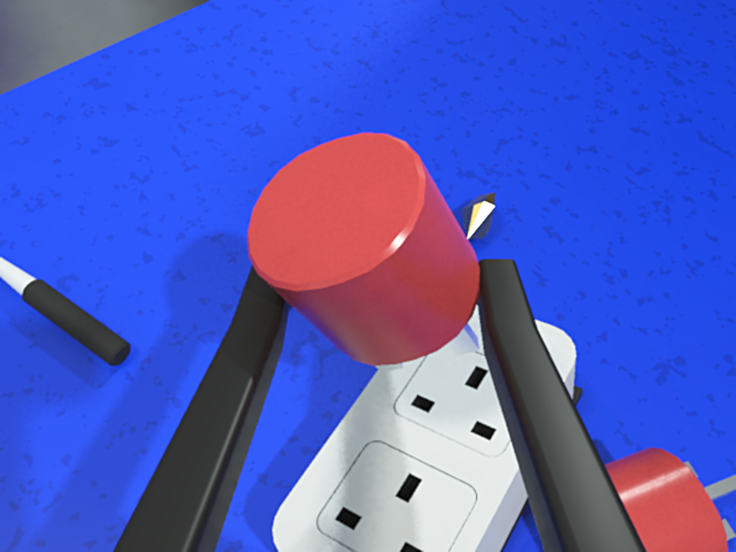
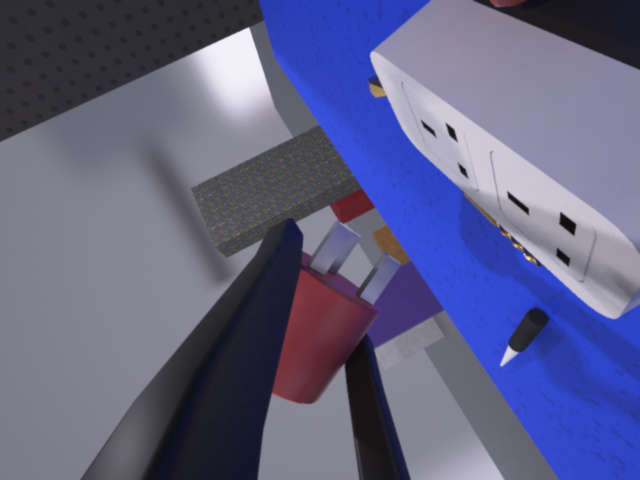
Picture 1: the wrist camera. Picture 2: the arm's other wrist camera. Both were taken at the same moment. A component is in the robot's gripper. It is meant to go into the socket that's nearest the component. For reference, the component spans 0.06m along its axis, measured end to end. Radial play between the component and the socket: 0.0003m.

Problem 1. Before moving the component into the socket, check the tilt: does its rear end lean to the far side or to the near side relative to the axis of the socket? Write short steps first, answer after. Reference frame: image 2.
If it were straight, the component would be seen about 94° from end-on
It's seen about 90° from end-on
Its rear end leans 94 - 90 = 4° to the near side, so its leading end points to the far side
Final answer: Near side

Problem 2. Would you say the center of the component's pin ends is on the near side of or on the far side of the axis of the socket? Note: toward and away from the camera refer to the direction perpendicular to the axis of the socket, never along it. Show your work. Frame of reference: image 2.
Image 2: leading end at (360, 235), socket at (440, 139)
Image 1: leading end at (426, 325), socket at (466, 394)
Let g be the gap along the axis, d the offset away from image 2's camera, and s the offset downward in image 2
s ≈ 10.1 mm
In image 2 it looks 42.1 mm out along the axis: 0.97 g + 0.25 d - 0.01 s = 42.1
In image 1 it looks 19.9 mm out along the axis: 0.55 g + 0.78 d - 0.29 s = 19.9
Solving: g = 44.0 mm, d = -1.7 mm
Final answer: Near side

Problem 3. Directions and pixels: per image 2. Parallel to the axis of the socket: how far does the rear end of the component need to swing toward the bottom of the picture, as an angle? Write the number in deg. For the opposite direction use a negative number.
-18

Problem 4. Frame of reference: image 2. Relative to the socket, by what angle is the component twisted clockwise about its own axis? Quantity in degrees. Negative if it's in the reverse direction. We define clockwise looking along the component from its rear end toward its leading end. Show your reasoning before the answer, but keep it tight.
Across its leading end, its midline runs from (331, 215) to (388, 254)
Matched to the socket, that would run from (341, 222) to (377, 247)
So it's rolled about 32° counterclockwise
Final answer: -32
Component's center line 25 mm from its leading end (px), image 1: (392, 283)
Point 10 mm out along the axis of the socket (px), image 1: (464, 376)
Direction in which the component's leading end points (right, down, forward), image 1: [0.42, 0.49, 0.76]
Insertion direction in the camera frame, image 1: [0.17, 0.68, 0.71]
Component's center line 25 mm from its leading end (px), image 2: (323, 290)
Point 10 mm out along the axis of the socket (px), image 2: (418, 156)
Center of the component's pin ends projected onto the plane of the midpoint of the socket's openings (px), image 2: (459, 160)
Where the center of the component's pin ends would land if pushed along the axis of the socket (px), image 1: (440, 410)

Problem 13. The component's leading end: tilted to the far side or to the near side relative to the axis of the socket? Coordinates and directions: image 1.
Far side

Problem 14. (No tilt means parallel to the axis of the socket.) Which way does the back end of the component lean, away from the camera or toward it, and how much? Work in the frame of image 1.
Toward the camera, 10 degrees.

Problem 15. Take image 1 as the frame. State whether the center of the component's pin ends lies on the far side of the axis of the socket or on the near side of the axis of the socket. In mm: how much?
5.1 mm to the near side

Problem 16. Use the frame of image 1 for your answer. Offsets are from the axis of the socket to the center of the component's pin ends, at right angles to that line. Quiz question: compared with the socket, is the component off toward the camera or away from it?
Toward it
